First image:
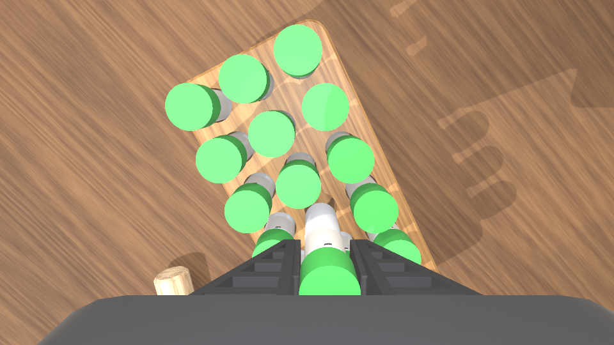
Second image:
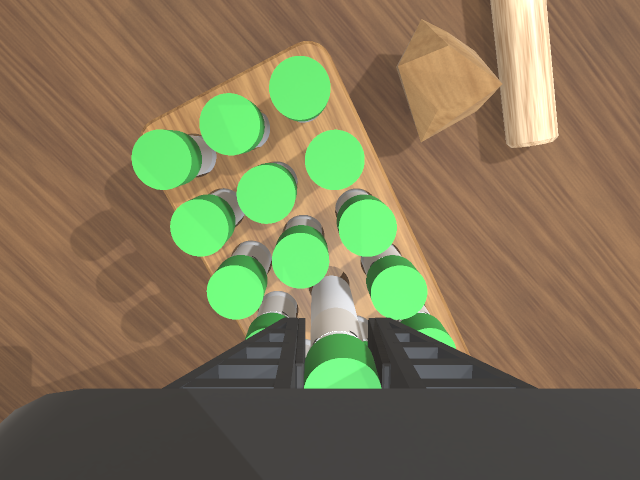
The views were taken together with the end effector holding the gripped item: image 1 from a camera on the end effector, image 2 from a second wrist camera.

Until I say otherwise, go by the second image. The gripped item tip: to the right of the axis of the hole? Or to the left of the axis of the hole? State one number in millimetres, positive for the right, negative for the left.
0.4
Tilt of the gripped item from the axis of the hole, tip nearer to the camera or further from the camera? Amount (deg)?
0.0°
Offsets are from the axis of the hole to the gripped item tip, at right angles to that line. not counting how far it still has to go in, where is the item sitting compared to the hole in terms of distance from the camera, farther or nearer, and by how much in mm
nearer, 0.7 mm
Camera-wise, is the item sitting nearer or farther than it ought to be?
nearer
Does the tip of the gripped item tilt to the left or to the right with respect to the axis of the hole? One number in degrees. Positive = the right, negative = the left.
0.0
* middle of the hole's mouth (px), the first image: (320, 208)
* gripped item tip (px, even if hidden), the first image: (320, 217)
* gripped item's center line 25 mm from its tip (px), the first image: (322, 235)
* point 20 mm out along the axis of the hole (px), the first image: (322, 220)
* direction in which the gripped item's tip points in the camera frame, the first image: [0.00, -0.19, 0.98]
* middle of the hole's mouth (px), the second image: (329, 285)
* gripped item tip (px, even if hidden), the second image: (331, 293)
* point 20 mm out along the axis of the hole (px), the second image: (330, 302)
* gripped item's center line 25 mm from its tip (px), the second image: (333, 317)
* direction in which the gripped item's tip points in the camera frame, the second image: [0.00, -0.19, 0.98]
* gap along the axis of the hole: 12.5 mm
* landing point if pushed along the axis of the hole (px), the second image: (330, 284)
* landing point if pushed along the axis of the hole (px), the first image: (319, 209)
